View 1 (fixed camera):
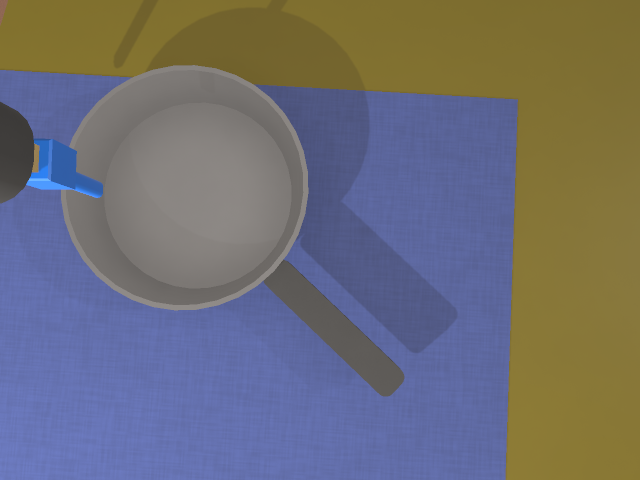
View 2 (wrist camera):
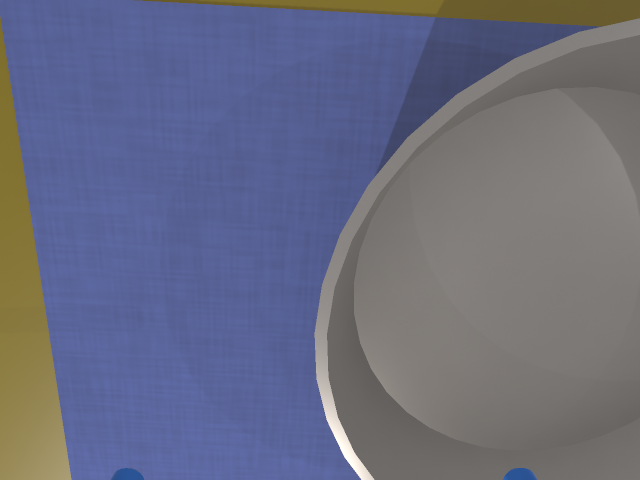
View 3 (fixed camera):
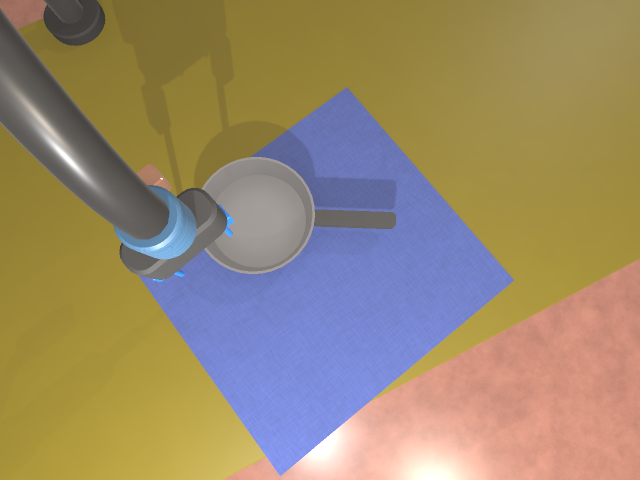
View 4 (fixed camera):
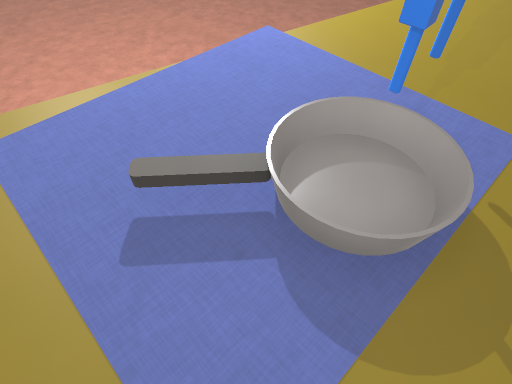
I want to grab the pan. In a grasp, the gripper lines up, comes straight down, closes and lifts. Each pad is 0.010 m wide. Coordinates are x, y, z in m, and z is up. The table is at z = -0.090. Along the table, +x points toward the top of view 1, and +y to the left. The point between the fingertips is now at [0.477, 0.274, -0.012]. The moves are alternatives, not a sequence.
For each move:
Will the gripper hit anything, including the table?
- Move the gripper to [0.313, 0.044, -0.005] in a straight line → No.
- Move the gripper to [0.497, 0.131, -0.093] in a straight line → Yes.
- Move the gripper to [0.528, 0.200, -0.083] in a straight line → Yes.
